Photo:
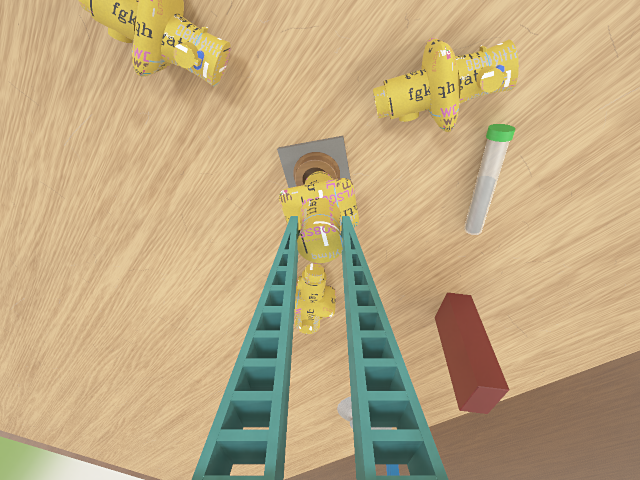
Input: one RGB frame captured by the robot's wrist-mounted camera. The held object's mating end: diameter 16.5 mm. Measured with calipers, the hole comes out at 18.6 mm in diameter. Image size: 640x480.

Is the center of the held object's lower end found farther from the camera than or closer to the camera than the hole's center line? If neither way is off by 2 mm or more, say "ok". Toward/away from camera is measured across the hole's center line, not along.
ok

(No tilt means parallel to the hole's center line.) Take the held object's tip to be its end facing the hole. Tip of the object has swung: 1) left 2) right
1

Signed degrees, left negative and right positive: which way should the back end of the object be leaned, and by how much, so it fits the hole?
-4°

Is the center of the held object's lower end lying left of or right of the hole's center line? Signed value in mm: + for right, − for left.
3

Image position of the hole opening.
x=315, y=180

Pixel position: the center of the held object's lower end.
x=320, y=181

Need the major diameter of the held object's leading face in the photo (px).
23 px

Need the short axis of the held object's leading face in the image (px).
20 px

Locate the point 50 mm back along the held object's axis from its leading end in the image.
x=320, y=223

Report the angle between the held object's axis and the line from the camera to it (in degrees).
27°

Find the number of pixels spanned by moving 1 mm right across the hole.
1.5

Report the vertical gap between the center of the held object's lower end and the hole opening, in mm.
1 mm

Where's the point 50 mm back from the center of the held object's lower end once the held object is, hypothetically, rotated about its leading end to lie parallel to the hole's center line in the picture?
x=313, y=222

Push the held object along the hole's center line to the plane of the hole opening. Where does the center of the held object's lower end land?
x=320, y=181
